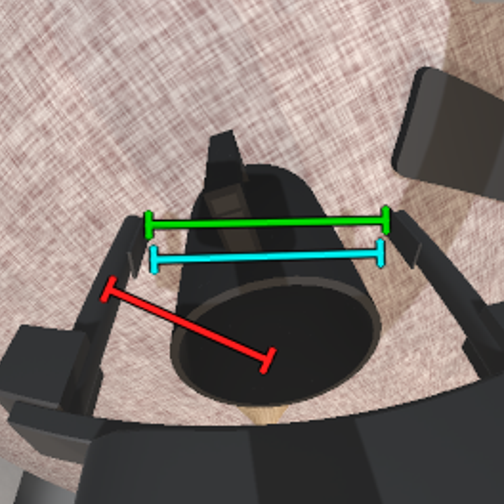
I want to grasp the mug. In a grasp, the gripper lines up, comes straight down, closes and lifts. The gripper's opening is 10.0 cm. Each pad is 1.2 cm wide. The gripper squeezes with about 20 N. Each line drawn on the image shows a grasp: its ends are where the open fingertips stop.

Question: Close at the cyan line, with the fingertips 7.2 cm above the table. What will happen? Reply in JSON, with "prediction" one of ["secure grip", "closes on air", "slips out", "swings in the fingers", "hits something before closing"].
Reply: {"prediction": "secure grip"}
